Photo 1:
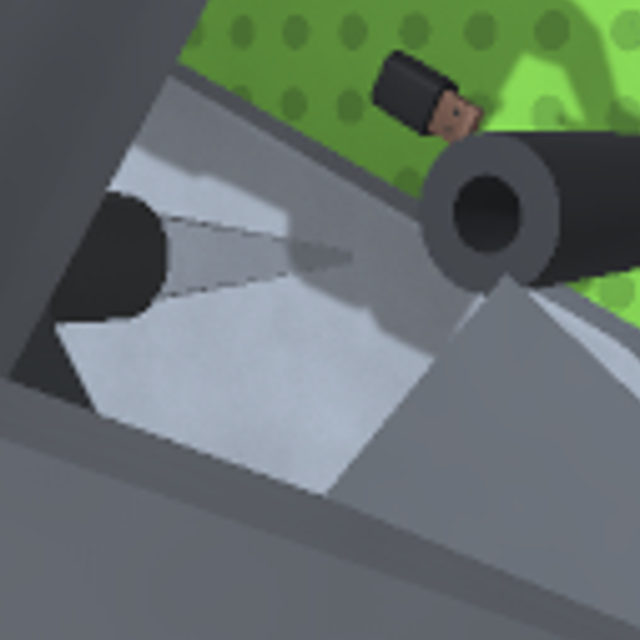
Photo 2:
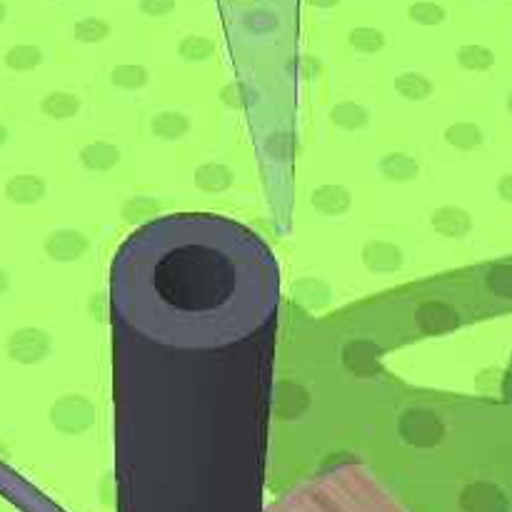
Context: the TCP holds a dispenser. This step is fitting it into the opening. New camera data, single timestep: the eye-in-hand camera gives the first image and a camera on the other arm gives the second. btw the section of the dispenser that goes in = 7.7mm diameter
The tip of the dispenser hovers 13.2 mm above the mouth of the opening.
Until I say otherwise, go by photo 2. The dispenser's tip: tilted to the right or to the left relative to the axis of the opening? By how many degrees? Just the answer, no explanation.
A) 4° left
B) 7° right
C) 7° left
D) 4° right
B

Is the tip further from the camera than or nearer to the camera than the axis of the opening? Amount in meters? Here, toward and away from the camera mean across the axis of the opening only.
nearer, 0.0042 m

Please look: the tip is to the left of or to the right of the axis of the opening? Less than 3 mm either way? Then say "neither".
right
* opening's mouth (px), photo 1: (486, 214)
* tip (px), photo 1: (345, 257)
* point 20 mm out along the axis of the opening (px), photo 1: (373, 225)
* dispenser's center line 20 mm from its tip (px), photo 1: (225, 256)
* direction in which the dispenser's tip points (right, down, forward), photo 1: [0.54, 0.04, 0.84]
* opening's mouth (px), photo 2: (194, 277)
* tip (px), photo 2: (283, 230)
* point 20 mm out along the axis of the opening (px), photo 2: (198, 141)
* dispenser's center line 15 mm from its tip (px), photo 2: (271, 114)
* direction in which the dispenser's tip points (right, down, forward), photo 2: [0.12, 0.77, 0.63]
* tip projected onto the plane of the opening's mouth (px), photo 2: (276, 316)
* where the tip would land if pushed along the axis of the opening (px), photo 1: (419, 248)
